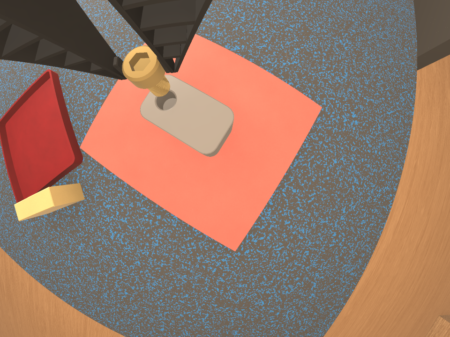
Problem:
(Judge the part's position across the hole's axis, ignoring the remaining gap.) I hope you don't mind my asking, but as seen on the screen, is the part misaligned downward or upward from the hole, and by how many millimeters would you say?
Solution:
Upward, 4.7 mm
